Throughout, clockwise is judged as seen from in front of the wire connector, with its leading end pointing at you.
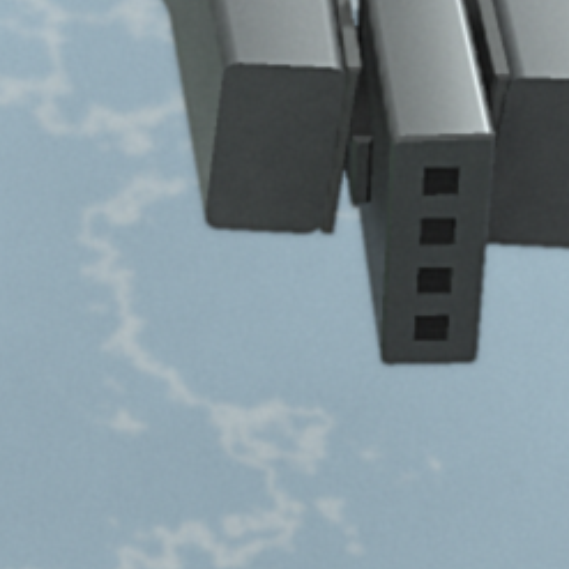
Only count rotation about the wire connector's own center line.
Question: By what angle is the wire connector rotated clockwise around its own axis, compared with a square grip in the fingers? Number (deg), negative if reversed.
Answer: -6
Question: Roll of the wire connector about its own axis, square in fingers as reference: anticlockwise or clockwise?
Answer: Anticlockwise
